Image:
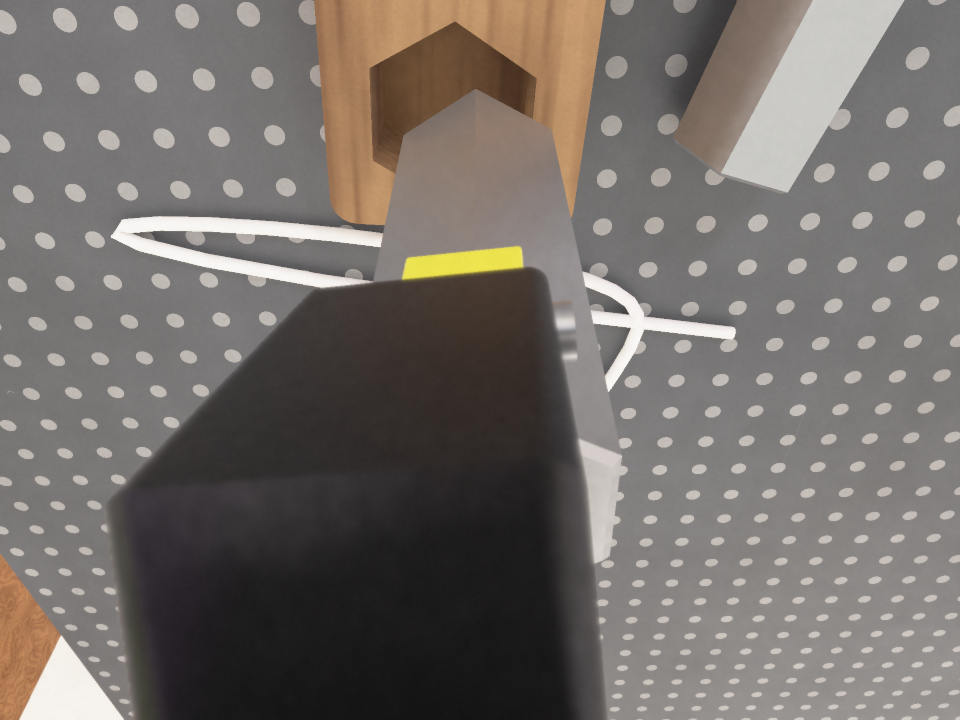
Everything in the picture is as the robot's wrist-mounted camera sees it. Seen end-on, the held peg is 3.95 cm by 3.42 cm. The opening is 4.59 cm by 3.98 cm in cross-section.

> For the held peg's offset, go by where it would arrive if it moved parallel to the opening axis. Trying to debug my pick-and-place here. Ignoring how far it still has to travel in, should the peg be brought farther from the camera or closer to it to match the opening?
Closer
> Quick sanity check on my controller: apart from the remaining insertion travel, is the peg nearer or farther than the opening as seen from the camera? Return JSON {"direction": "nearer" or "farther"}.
{"direction": "farther"}
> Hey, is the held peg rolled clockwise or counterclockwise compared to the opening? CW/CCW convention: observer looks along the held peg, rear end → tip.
Counterclockwise
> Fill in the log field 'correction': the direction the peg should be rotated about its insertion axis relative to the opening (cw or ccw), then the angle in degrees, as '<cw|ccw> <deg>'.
cw 6
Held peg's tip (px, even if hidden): (479, 170)
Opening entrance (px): (451, 120)
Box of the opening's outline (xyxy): [369, 27, 535, 201]
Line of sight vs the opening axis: 21°
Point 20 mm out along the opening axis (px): (448, 153)
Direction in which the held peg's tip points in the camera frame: [0.00, -0.63, 0.78]
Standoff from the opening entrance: 12.0 mm
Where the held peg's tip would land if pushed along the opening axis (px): (479, 150)
